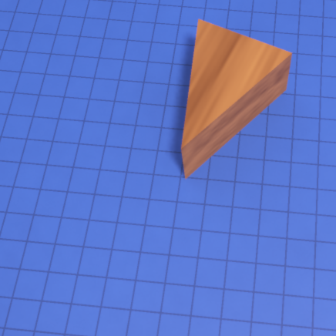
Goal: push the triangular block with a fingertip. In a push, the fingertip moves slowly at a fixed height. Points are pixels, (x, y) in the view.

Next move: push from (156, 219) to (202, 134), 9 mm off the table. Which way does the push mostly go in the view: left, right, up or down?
up

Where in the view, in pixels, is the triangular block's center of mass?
(224, 89)

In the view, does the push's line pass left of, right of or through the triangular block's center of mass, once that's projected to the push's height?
Through it

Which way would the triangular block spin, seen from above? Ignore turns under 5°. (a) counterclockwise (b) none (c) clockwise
b
